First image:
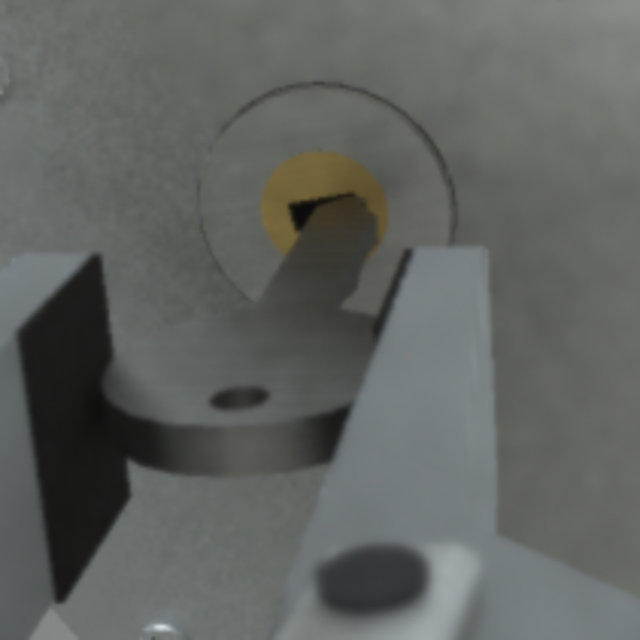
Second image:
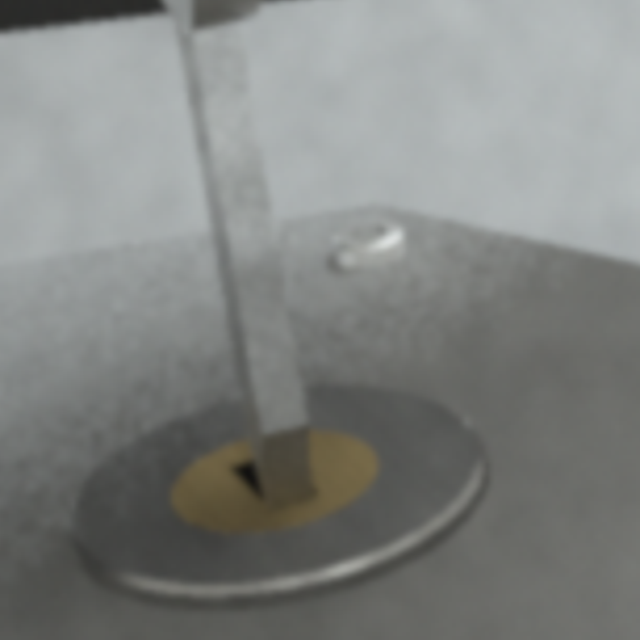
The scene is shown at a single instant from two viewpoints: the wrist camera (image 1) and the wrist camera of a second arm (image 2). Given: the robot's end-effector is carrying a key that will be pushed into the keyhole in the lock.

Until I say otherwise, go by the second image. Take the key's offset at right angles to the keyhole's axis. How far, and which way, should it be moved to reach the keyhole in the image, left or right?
0.7 mm left
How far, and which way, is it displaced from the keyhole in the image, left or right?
0.7 mm right
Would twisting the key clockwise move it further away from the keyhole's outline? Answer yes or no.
Yes
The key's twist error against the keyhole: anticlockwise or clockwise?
The twist error is clockwise.
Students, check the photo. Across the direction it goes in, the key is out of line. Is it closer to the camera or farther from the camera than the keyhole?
Closer
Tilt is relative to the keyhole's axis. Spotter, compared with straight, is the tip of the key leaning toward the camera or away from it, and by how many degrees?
Away from the camera, 2°
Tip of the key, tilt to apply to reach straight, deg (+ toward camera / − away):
2°
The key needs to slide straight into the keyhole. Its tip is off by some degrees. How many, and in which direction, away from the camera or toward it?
2 degrees, away from the camera.
